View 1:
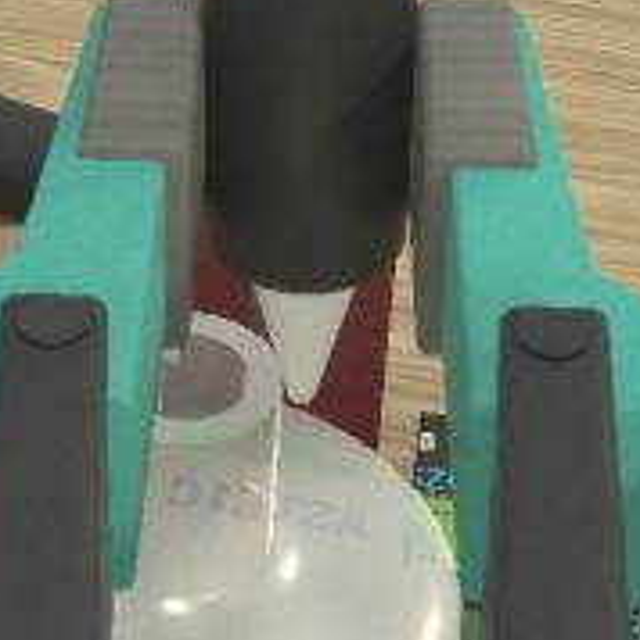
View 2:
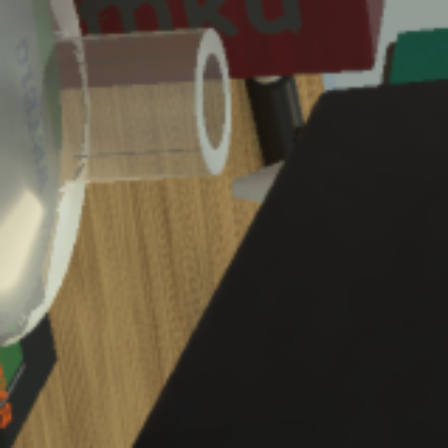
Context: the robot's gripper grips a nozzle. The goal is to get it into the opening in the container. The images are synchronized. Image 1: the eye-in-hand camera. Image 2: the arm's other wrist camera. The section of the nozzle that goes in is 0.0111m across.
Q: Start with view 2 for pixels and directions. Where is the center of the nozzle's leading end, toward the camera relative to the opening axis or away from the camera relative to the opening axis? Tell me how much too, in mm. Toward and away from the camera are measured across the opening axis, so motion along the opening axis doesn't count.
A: 3 mm away
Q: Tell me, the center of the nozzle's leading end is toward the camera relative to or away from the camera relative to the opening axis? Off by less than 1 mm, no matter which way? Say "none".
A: away
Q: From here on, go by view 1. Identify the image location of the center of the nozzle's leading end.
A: [301, 394]
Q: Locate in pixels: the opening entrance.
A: [185, 375]
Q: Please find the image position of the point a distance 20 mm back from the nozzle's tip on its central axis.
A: [305, 210]
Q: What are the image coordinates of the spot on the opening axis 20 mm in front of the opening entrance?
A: [193, 194]
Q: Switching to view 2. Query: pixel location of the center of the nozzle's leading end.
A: [234, 188]
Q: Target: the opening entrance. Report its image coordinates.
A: [214, 101]
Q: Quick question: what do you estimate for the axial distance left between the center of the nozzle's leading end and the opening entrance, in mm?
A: 1
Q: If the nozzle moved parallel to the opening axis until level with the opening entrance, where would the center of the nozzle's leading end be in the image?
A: [222, 189]
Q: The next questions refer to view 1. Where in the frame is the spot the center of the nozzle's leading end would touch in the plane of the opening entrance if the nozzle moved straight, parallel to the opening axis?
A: [300, 407]
